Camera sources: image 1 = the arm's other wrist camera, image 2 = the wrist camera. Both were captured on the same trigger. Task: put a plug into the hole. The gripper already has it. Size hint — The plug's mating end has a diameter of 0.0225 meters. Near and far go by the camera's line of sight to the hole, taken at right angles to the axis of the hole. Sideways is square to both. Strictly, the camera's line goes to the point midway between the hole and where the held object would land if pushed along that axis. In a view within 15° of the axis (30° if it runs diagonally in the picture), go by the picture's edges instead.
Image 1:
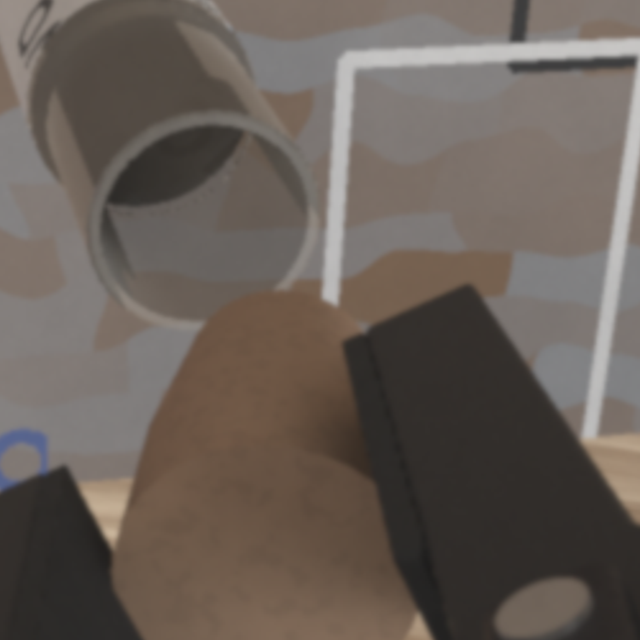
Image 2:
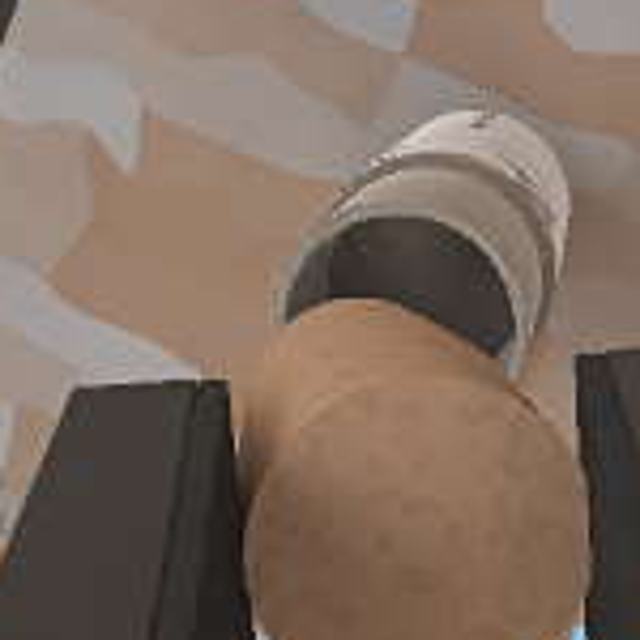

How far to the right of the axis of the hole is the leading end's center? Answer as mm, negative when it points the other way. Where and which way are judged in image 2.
0.1
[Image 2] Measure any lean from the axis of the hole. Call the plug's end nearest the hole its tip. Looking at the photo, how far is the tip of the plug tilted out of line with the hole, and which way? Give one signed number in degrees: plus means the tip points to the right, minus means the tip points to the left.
-15°
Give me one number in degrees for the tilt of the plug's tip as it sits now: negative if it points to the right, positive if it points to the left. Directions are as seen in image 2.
+15°
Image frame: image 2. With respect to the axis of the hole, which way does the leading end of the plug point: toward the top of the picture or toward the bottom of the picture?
Up
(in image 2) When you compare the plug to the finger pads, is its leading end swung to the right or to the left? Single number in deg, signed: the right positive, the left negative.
-8
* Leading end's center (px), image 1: (281, 375)
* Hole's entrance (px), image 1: (205, 225)
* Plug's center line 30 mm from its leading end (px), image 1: (267, 563)
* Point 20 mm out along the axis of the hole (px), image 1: (247, 305)
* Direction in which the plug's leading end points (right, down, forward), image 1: [0.09, -0.48, 0.88]
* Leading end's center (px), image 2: (355, 400)
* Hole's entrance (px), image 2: (398, 329)
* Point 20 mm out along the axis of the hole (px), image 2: (374, 368)
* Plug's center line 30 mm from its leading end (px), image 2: (416, 536)
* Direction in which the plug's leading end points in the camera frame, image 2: [-0.10, -0.23, 0.97]
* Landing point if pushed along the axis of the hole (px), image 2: (399, 328)
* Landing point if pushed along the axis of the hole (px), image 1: (204, 226)
